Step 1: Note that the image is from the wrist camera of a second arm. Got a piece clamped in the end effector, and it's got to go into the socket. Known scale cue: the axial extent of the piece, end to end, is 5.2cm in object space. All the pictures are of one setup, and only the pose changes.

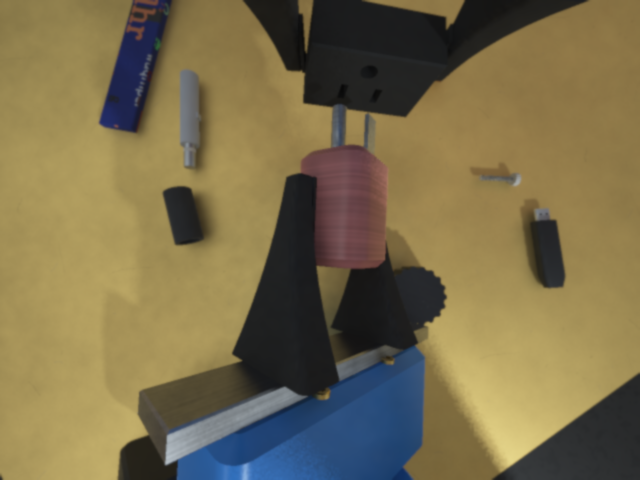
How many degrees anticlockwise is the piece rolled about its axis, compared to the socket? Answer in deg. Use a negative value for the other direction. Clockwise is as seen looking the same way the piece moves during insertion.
41
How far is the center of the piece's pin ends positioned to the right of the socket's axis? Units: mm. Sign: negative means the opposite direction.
-5.3
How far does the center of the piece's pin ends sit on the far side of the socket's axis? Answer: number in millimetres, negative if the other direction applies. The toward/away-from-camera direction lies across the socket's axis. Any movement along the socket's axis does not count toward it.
-1.4

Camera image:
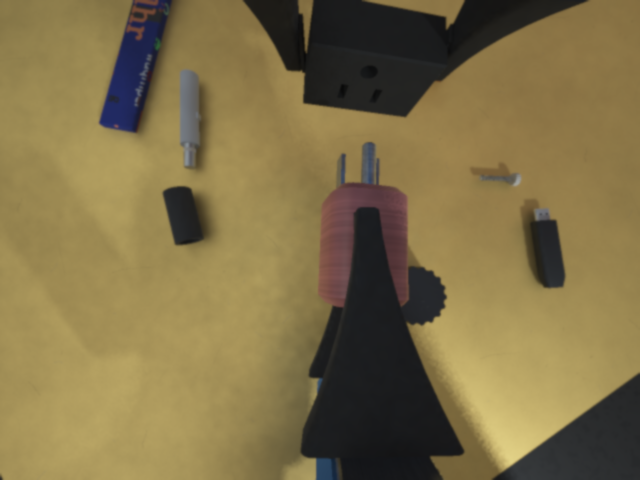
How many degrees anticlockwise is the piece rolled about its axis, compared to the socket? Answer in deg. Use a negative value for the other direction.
-3
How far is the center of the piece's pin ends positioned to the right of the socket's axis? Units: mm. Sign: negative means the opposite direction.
0.2
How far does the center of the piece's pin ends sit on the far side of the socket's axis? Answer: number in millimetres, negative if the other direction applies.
2.5
